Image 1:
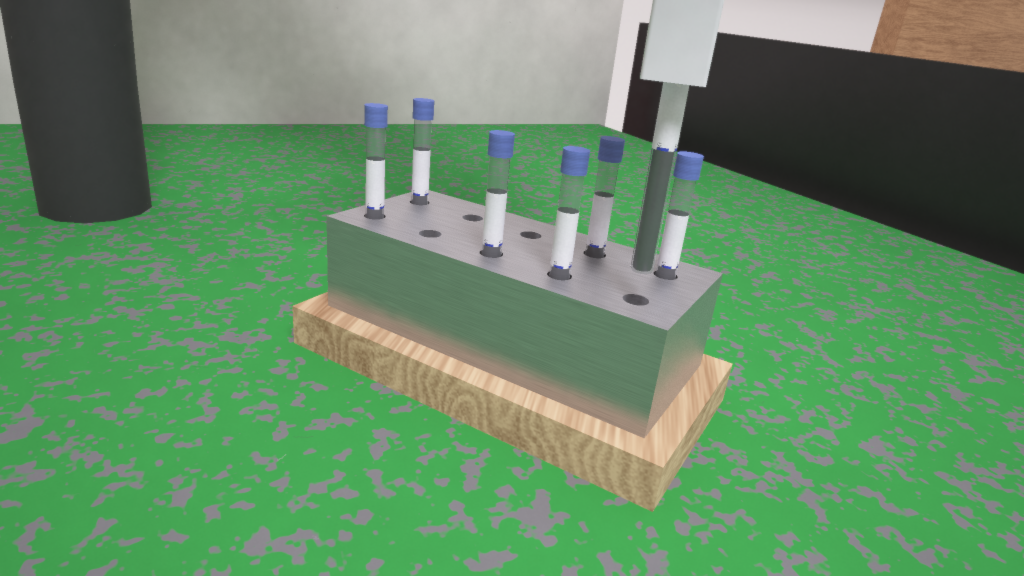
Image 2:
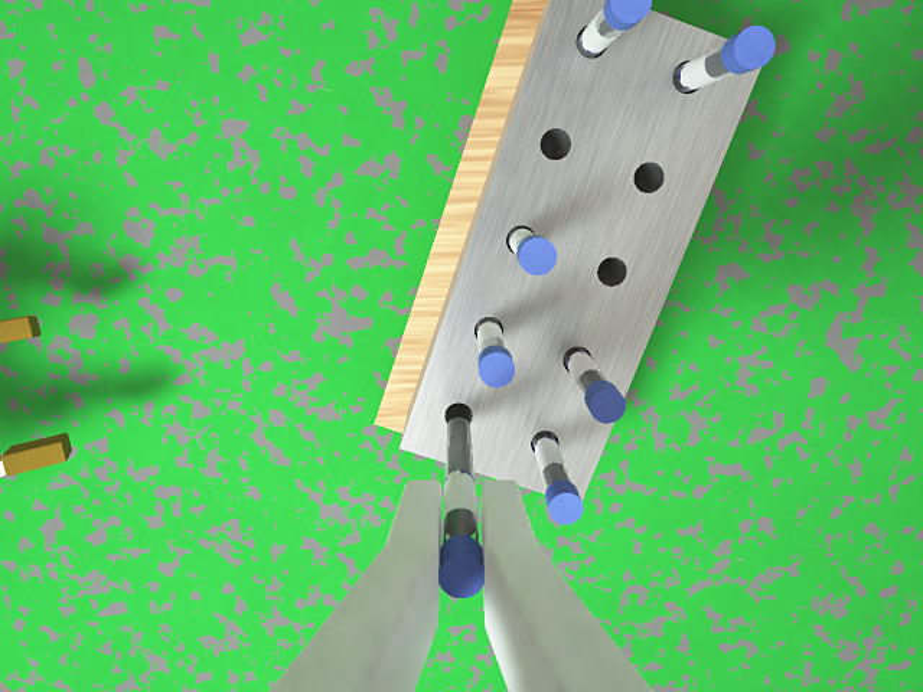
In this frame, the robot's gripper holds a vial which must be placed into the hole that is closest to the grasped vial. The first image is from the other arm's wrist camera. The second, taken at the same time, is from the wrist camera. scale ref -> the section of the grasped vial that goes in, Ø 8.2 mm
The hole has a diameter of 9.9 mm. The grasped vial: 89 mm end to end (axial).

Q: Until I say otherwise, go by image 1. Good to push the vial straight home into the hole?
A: Yes. It's lined up and straight, so push it straight in.

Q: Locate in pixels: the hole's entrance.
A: [635, 299]

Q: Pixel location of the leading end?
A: [641, 270]

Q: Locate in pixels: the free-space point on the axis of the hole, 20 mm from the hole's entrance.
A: [645, 249]

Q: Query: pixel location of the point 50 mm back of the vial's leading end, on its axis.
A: [667, 131]

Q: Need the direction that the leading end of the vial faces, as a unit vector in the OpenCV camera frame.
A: [-0.09, 0.91, 0.40]

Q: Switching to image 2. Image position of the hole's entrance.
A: [458, 416]

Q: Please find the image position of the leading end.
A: [458, 427]

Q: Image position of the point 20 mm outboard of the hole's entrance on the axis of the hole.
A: [458, 436]

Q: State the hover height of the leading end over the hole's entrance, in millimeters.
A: 12 mm

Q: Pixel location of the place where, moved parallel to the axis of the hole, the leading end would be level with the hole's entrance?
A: [458, 416]

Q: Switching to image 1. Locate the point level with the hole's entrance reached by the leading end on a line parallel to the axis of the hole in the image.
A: [635, 299]

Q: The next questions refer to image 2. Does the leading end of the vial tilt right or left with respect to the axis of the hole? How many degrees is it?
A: 0°
